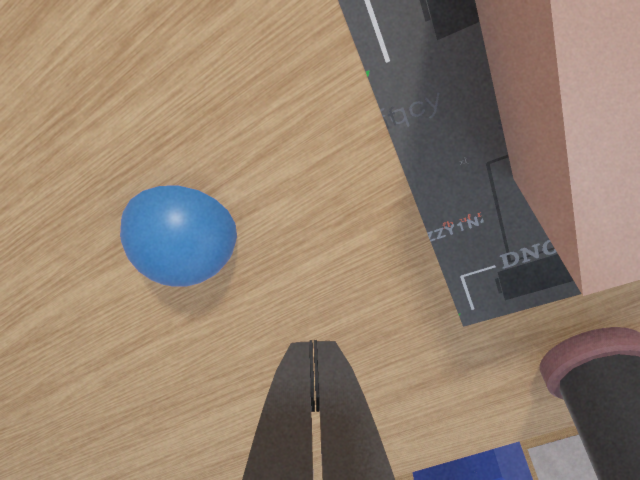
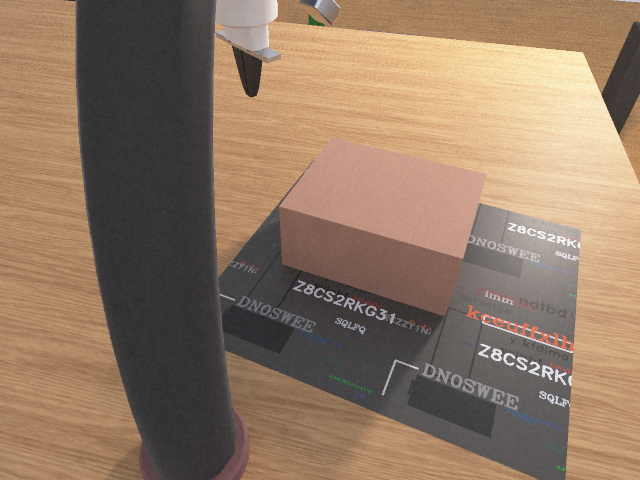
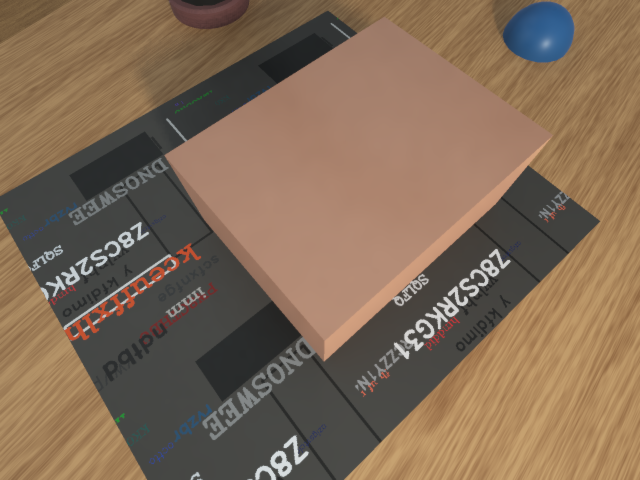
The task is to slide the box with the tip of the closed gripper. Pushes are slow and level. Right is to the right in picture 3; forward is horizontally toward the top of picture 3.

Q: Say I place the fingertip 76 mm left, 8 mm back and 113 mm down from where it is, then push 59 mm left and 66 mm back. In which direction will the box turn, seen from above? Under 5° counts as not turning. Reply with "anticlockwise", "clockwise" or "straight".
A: straight
